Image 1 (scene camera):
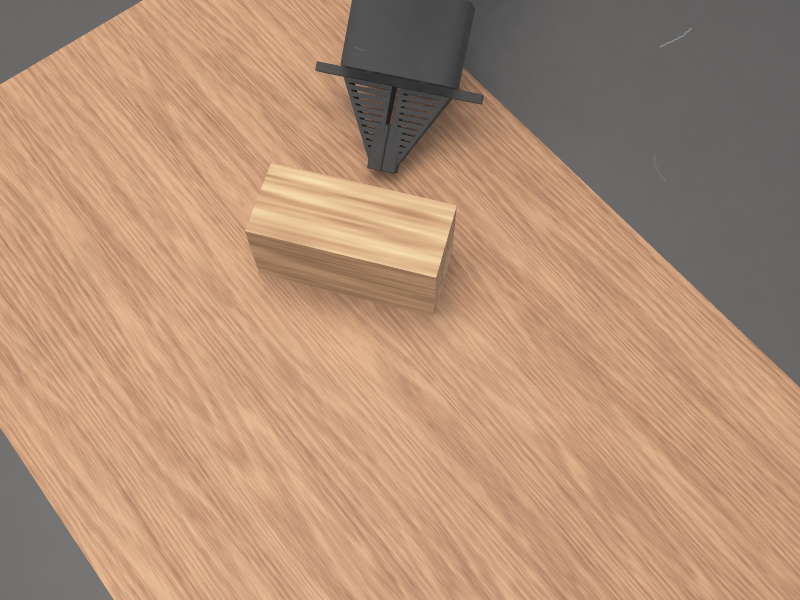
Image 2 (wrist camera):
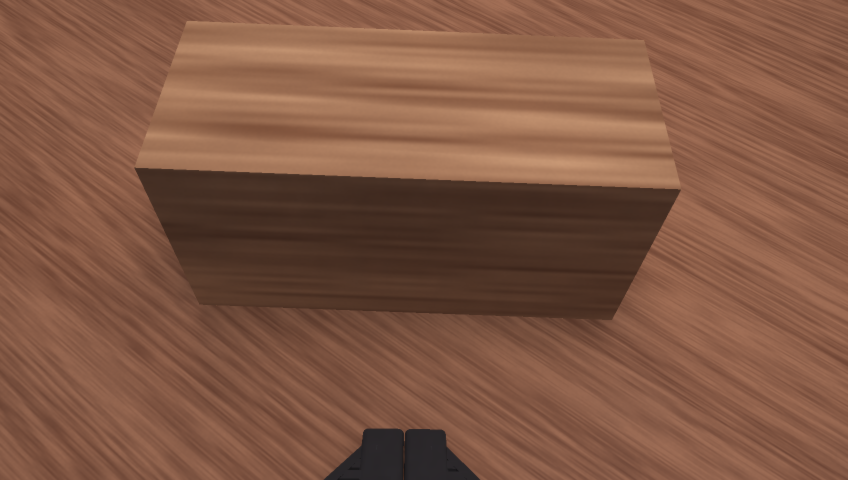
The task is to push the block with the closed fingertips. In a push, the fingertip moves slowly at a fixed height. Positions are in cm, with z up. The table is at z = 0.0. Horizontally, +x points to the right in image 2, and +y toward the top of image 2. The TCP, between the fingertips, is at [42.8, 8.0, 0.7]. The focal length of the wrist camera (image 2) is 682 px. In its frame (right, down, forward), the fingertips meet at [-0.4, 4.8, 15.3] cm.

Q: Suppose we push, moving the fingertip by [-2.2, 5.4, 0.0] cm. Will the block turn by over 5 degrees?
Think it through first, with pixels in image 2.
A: The push goes from [404, 453] to [324, 254].
In image 2, it goes mostly up.
The center of mass is at [411, 178]. Projected to the push's height, it's at [409, 226].
The push's line passes left of the center of mass.
Pushing up, left of the center of mass, turns it clockwise.
Answer: Yes

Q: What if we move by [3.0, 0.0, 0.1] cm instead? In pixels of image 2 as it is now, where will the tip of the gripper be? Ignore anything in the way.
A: [535, 453]

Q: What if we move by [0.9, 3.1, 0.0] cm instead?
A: [443, 332]
